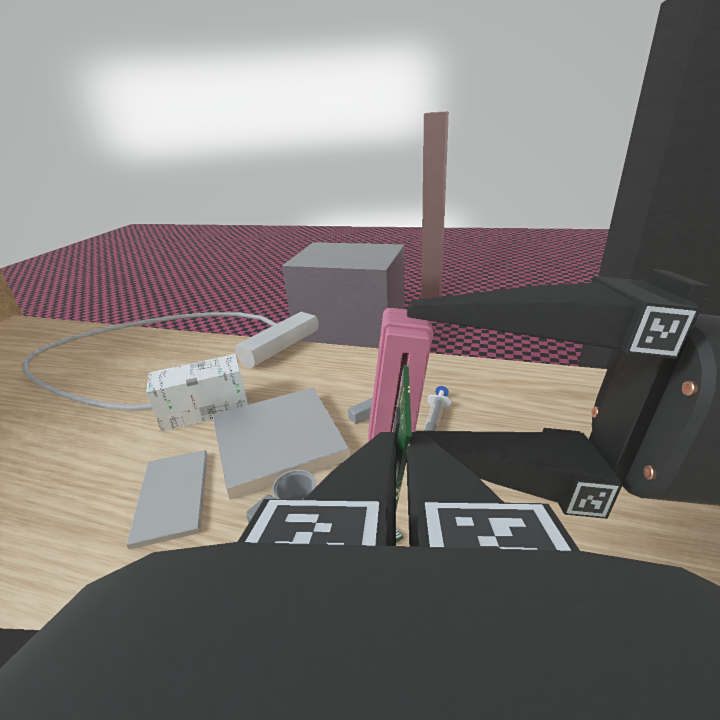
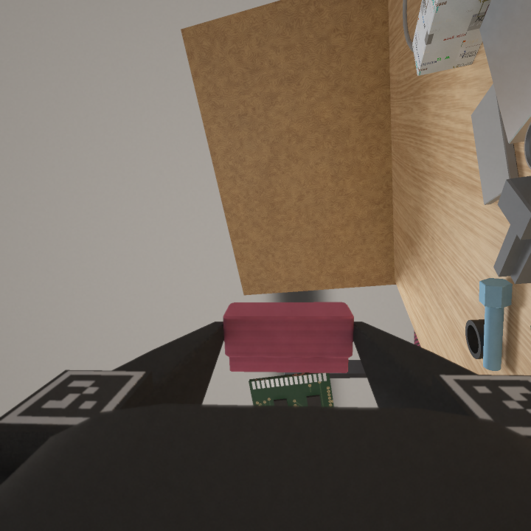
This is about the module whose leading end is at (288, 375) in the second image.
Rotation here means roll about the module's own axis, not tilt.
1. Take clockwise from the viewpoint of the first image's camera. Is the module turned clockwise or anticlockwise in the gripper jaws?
Clockwise
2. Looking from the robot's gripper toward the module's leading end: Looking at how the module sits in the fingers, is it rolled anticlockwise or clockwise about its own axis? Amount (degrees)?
Clockwise, 9 degrees
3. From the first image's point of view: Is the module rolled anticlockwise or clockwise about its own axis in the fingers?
Clockwise
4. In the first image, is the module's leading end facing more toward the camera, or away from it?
Away
